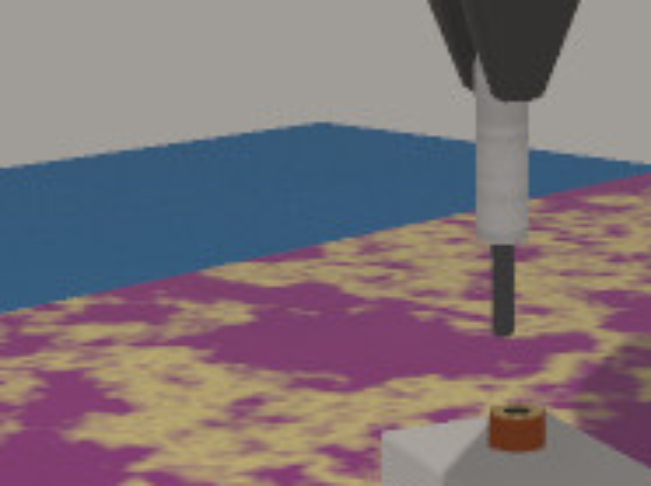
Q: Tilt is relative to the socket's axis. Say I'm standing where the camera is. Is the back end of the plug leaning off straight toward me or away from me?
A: Toward
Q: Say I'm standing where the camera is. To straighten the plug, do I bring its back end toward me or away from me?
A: Away
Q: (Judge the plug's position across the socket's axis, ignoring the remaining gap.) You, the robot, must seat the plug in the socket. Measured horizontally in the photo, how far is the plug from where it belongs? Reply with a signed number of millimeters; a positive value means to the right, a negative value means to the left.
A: -3 mm
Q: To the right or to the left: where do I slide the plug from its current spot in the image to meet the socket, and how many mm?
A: To the right, 3 mm
